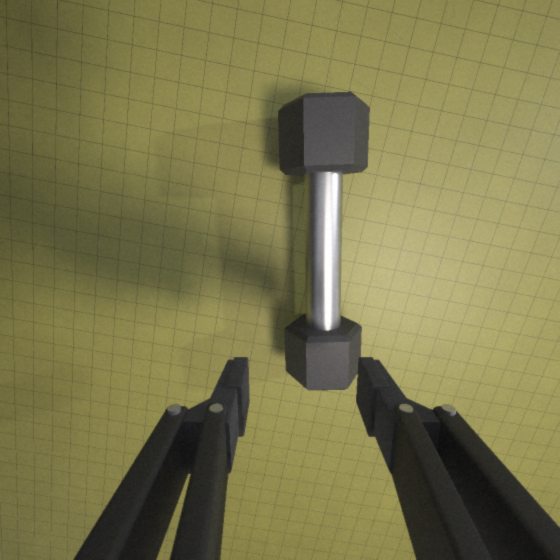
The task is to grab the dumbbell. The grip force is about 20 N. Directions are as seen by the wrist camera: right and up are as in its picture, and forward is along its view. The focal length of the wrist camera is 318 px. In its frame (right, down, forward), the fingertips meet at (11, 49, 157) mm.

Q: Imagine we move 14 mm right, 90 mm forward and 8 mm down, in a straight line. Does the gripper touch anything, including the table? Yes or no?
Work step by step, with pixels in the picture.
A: Path of the gripper's tip: (302, 379) to (312, 353)
Height above the table: 93 mm to 7 mm
After 52 mm, a finger hits the dumbbell at (349, 378).
Answer: Yes

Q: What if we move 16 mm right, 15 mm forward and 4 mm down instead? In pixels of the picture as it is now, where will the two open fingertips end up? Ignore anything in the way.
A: (281, 379) and (380, 379)

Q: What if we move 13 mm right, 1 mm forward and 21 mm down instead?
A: (275, 421) and (382, 421)
